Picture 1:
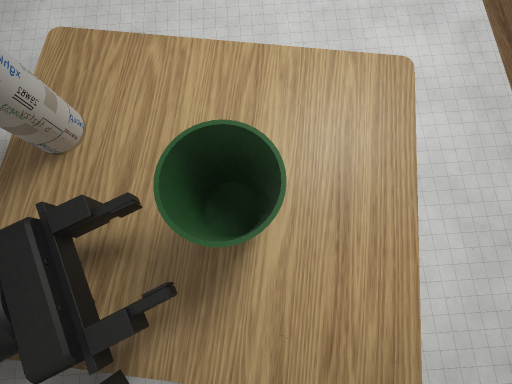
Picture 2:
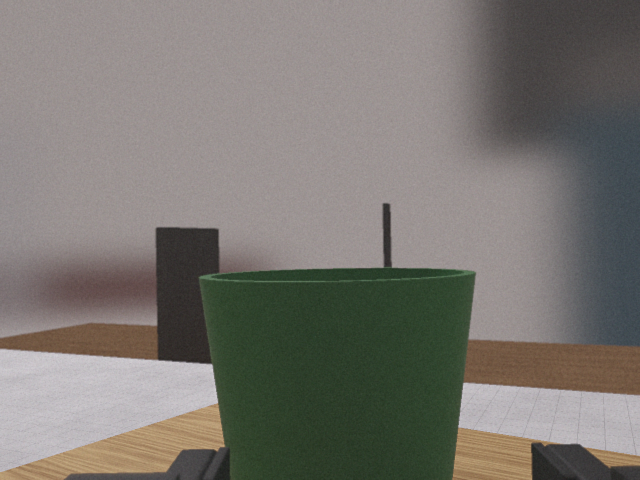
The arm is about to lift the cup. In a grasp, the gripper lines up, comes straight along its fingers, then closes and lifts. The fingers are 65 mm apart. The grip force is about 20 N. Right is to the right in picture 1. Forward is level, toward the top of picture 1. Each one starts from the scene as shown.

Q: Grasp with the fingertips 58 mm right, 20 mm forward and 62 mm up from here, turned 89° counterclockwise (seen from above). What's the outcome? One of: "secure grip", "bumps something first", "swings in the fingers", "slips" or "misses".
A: misses

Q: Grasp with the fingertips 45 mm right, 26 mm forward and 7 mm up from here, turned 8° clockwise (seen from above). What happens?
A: A finger hits the cup on the way in.

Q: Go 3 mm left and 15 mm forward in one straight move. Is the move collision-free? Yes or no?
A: Yes

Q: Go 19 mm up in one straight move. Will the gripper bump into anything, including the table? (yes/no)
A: no
